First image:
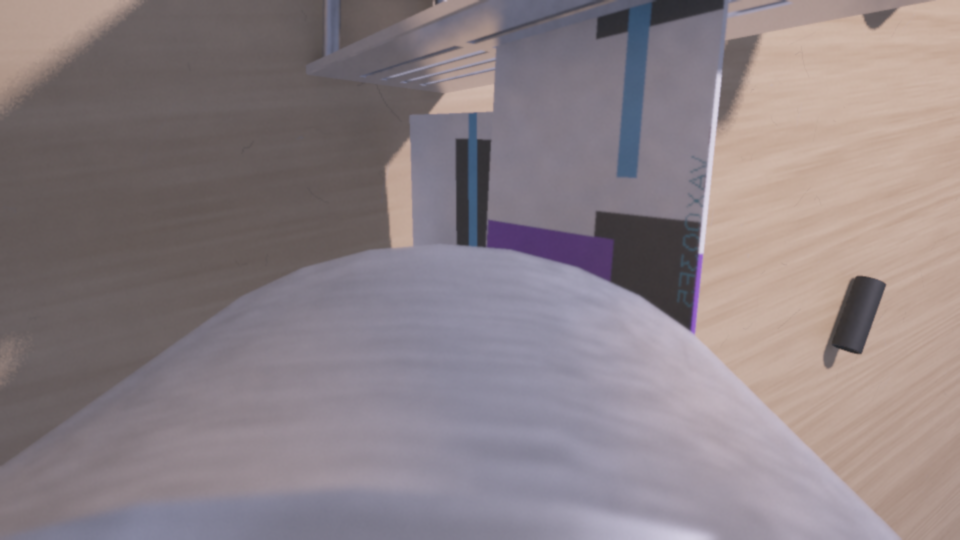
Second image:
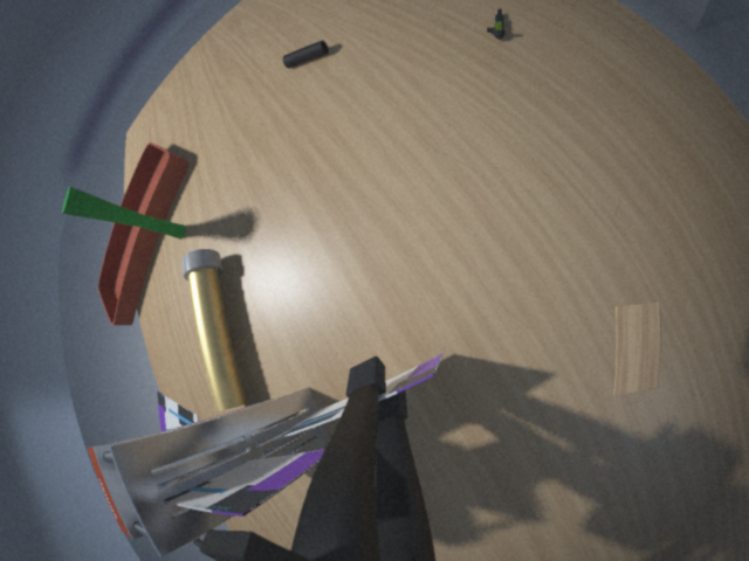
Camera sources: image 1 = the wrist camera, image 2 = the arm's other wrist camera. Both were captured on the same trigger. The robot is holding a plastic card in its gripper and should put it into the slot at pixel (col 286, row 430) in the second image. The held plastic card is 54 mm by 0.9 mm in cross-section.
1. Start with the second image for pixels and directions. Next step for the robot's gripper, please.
Tilt the plastic card's back end 5.3 degrees toward the bottom of the picture, pivoting on its tip. Twist it 2.2 degrees clockwise, as seen from its back end. Move the plastic card 2.3 mm toward the bottom of the picture and 0.9 mm toward the viewer. Then slide it straight in.
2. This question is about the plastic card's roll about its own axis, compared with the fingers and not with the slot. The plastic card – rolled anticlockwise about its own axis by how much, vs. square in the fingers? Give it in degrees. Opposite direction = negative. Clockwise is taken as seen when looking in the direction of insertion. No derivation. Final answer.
-30.0
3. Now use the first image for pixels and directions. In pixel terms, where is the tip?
(451, 113)
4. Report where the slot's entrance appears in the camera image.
(448, 71)
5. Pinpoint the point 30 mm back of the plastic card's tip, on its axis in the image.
(452, 225)
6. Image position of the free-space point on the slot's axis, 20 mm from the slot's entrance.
(445, 149)
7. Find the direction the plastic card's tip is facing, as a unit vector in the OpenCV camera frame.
[0.00, -0.98, -0.22]
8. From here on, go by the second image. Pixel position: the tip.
(299, 423)
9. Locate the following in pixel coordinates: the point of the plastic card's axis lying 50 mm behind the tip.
(374, 393)
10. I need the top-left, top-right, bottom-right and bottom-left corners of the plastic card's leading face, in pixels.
(273, 438), (320, 409), (320, 411), (273, 440)
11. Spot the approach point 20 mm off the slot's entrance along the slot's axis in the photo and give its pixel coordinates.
(312, 424)
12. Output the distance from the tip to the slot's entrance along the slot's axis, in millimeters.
10.3 mm
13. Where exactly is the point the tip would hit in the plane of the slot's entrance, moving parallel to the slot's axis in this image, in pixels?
(286, 426)
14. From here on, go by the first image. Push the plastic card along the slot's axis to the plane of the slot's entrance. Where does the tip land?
(453, 73)
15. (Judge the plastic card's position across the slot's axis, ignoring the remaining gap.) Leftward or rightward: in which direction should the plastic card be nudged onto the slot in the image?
Leftward
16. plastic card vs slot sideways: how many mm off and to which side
1.2 mm, right
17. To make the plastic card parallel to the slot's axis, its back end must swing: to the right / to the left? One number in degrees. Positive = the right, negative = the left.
-3.1
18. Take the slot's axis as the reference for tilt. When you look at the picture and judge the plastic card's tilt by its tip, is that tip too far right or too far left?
The tip is too far left.
